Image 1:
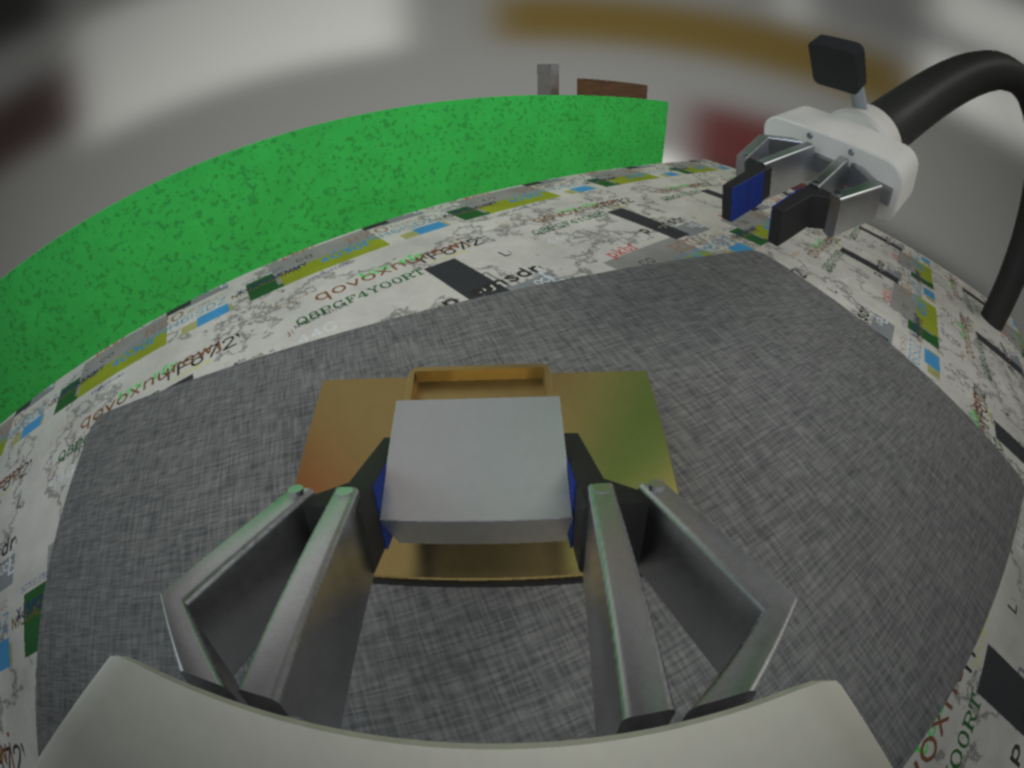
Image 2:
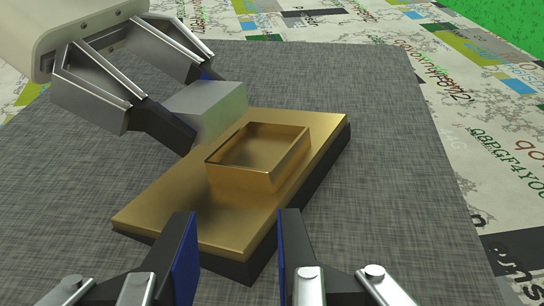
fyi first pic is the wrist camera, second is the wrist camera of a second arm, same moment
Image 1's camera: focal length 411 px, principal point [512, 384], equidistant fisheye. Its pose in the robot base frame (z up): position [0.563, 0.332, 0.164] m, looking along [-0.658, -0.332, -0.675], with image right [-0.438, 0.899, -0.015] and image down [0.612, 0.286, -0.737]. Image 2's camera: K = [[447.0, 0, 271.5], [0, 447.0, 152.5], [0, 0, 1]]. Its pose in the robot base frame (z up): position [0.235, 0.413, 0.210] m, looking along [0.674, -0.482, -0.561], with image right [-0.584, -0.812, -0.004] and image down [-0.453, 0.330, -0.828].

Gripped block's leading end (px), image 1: [481, 486]
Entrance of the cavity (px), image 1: [477, 412]
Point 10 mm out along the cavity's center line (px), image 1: [475, 398]
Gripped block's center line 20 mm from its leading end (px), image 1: [476, 460]
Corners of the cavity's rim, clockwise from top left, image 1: [414, 371], [543, 367], [552, 460], [402, 463]
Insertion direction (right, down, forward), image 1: [0.01, 0.62, 0.78]
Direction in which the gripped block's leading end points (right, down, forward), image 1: [0.01, 0.62, 0.78]
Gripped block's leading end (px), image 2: [206, 124]
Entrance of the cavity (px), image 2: [258, 143]
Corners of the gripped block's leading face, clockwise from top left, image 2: [160, 139], [203, 106], [248, 110], [209, 145]
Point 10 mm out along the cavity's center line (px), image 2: [255, 130]
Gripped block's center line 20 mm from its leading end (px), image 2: [200, 99]
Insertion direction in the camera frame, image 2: [0.15, 0.86, 0.49]
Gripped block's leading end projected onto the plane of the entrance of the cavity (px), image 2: [209, 139]
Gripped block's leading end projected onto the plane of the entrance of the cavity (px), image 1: [483, 499]

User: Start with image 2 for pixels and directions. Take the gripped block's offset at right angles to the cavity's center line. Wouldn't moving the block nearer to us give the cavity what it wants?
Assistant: Yes

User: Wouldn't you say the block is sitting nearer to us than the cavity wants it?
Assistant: No

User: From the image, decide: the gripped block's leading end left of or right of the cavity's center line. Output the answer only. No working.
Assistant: Left

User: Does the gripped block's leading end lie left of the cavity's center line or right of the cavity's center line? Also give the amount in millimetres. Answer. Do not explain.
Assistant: Left, 34.2 mm

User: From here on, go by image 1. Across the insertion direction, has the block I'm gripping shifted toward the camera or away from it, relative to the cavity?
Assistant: It has shifted toward the camera.

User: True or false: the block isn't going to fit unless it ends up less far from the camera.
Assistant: False
